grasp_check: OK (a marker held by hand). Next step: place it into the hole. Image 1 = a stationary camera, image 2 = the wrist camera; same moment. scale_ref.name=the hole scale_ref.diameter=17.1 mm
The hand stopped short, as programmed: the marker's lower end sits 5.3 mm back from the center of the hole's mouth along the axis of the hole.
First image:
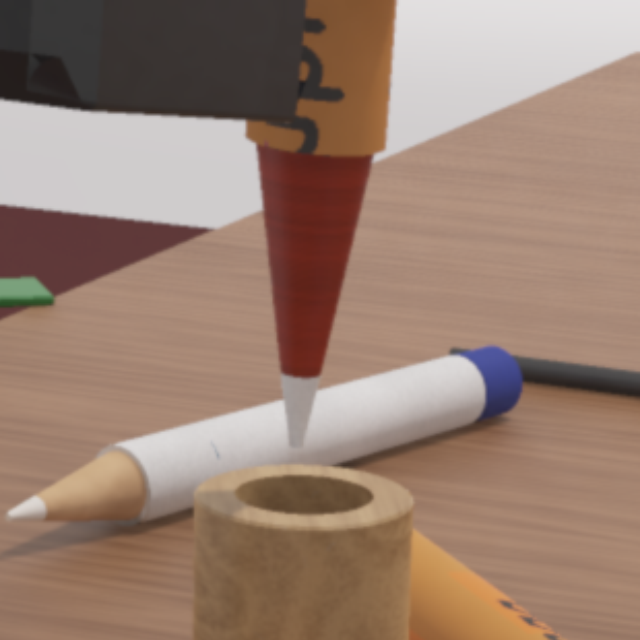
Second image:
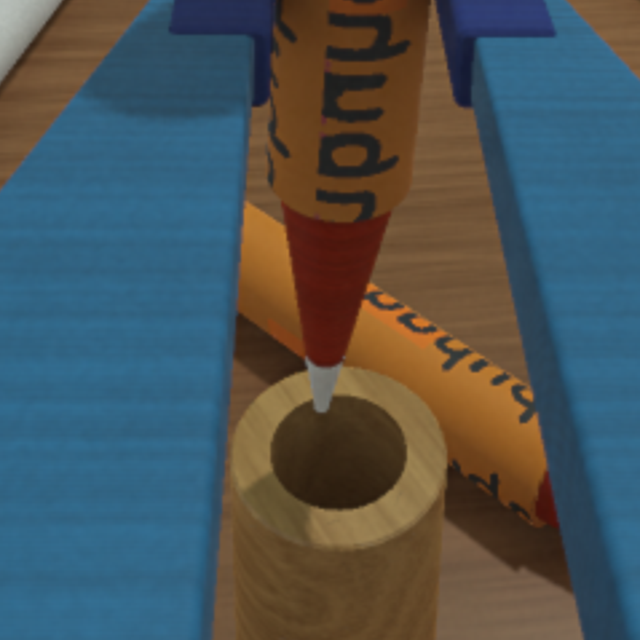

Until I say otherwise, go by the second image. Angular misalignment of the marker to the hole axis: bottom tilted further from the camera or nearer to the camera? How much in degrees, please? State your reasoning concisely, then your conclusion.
If it were straight, the marker would be seen about 41° from end-on
It's seen about 41° from end-on
Its back end leans 41 - 41 = 0°
Answer: 0 degrees

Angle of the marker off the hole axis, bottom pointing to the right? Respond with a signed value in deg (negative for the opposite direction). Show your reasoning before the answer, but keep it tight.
Bottom at x=321, y=406
50 mm back along its center line: x=346, y=78
If it were straight, that would be at x=324, y=77
The difference has a component of 22.3 px to the right
At about 9.15 px/mm, that's 22.3 / 9.15 = 2.4 mm
Its back end leans asin(2.4 / 50) = 3° that way, so its bottom points to the left
Answer: -3

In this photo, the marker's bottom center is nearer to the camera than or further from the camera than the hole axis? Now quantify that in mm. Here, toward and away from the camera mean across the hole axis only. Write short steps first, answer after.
The second image: bottom at x=321, y=406, hole at x=338, y=450
The first image: bottom at x=296, y=446, hole at x=304, y=494
Let g be the gap along the axis, d the offset away from the second image's camera, and s the offset to the right in the second image
s ≈ -2.2 mm
In the second image it looks 4.9 mm out along the axis: 0.64 g + 0.77 d + 0.01 s = 4.9
In the first image it looks 5.9 mm out along the axis: 0.96 g + 0.26 d - 0.13 s = 5.9
Solving: g = 5.3 mm, d = 2.0 mm
Answer: further, 2.0 mm

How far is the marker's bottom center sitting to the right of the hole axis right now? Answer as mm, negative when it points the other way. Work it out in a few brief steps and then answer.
Bottom at x=321, y=406, hole at x=338, y=450
Gap along the axis ≈ 5.3 mm
Pushed straight in, it lands at x=321, y=437
Its miss has a component of 17.7 px to the left
Scale that way ≈ 7.98 px/mm
Offset = 17.7 / 7.98 = 2.2 mm
Answer: -2.2
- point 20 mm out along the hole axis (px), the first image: x=307, y=334
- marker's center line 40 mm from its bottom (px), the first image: x=317, y=117
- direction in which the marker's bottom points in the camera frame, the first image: [-0.10, 0.91, 0.41]
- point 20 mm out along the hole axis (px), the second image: x=340, y=331
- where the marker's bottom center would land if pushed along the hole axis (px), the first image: x=295, y=487

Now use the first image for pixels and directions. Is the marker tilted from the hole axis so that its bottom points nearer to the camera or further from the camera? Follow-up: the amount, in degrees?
further, 1 degree
